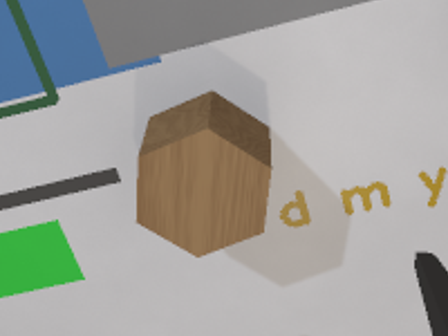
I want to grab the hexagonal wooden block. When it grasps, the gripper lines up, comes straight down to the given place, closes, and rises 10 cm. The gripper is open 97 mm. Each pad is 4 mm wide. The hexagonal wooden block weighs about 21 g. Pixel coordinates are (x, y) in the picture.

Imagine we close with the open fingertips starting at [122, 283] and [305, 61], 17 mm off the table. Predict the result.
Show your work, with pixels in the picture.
Way in: clear.
The fingers overlap it by 10 mm from their tips.
Width at the pads: 37 mm
Once gripped, the pads press on it head-on.
Weight: about 21 g
Center of mass: [205, 173], 1 mm horizontally from the middle of where it's gripped
The pads can hold that.
Answer: It's held firmly, and lifts cleanly.
